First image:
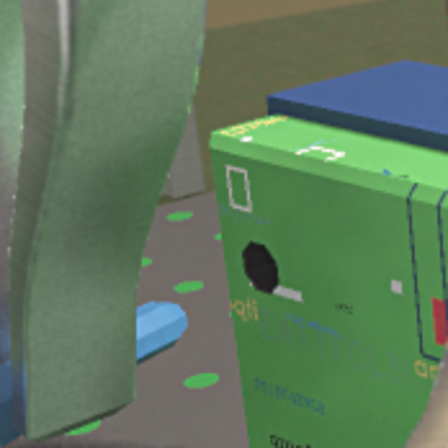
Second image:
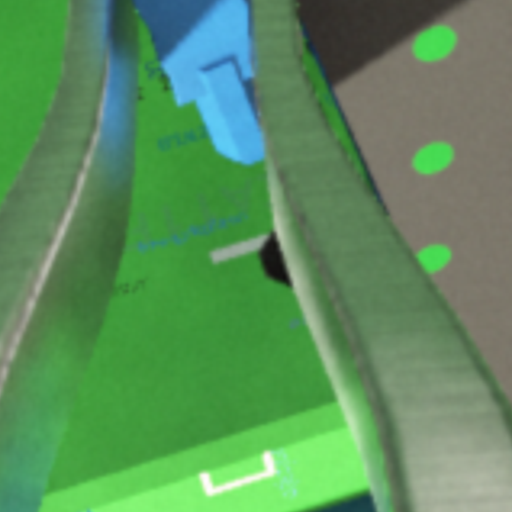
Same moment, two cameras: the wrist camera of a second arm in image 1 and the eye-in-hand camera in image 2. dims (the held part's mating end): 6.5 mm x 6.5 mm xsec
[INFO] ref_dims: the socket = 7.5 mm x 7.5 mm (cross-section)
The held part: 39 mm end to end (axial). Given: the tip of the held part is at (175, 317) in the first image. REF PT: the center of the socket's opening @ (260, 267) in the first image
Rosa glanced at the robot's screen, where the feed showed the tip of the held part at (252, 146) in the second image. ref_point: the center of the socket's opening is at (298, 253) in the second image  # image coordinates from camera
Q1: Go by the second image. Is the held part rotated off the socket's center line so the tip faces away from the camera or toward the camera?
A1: toward
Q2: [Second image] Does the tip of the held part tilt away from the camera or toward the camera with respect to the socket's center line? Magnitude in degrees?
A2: toward, 2 degrees
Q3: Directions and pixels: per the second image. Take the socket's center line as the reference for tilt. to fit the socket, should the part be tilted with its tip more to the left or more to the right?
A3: left
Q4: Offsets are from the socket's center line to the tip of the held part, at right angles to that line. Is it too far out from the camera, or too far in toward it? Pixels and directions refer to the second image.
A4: Too far out from the camera, 1.5 mm.
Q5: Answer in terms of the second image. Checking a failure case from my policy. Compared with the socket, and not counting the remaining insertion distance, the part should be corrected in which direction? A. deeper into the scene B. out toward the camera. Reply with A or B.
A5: B
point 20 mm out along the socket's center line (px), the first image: (138, 313)
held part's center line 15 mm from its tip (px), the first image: (82, 363)
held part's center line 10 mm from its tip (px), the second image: (222, 75)
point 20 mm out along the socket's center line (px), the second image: (268, 122)
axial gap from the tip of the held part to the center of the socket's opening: 15.8 mm
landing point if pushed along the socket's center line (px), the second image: (276, 246)
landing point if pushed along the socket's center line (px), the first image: (270, 280)
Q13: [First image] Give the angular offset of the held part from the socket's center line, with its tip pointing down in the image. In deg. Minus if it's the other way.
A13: -5
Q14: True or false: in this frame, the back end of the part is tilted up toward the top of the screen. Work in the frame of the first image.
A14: False
